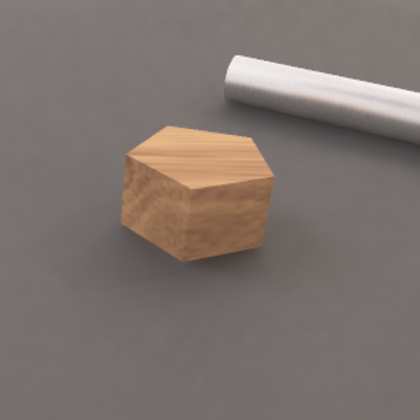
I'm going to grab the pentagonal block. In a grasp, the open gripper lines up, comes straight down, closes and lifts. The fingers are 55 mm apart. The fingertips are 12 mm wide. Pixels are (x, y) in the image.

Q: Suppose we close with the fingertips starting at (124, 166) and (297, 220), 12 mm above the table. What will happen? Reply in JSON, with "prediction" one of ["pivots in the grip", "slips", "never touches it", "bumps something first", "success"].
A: {"prediction": "success"}
